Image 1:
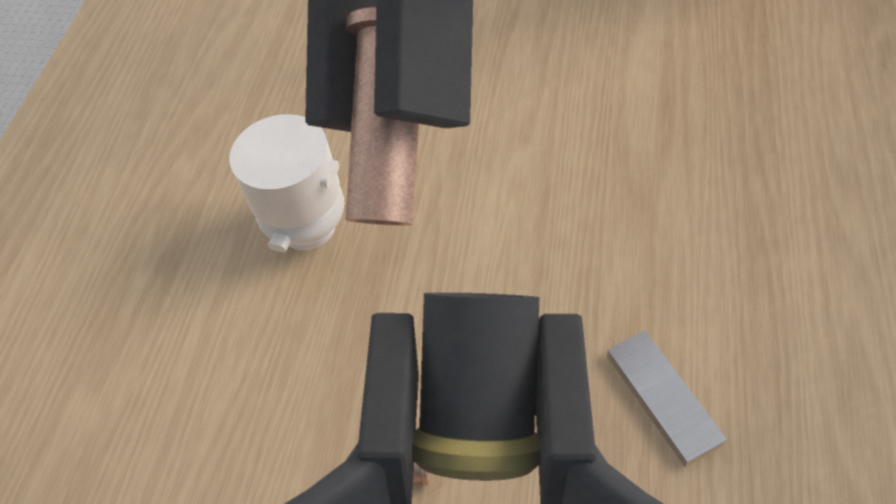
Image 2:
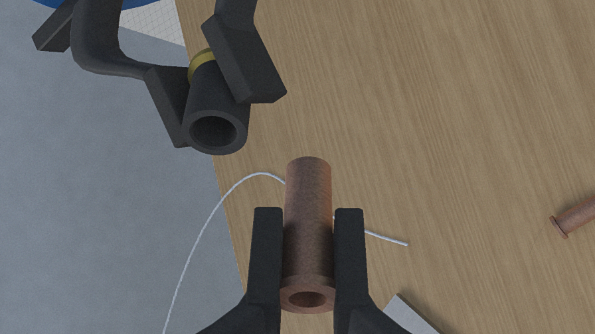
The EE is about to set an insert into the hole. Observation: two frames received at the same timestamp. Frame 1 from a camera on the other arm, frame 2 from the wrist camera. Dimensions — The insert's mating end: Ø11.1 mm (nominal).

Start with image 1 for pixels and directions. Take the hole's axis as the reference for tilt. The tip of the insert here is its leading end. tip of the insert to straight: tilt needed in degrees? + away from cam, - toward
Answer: +2°

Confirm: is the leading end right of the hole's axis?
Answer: No

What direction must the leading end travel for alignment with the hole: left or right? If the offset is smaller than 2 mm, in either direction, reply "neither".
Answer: Right

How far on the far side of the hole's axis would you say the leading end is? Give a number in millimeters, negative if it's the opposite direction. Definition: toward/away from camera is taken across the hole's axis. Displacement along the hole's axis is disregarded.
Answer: 17.7

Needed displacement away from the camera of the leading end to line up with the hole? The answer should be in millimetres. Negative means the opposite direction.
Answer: -17.7

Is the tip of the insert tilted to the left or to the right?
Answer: The tip is tilted to the left.

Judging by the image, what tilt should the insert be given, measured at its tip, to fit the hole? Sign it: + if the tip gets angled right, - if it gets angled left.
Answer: 2°
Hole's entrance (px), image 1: (481, 295)
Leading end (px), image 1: (378, 222)
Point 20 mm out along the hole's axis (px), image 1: (486, 156)
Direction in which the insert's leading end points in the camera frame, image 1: [-0.06, 1.00, -0.05]
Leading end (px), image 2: (308, 170)
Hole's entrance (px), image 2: (214, 133)
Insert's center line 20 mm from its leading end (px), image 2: (308, 242)
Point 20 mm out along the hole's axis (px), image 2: (203, 196)
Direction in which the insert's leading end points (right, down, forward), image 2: [0.01, -0.80, 0.61]
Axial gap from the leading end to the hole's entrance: 10.7 mm
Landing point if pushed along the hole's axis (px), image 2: (308, 138)
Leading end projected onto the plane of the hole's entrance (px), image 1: (376, 287)

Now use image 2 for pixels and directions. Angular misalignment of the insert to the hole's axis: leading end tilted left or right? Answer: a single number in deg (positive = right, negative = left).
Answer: -1
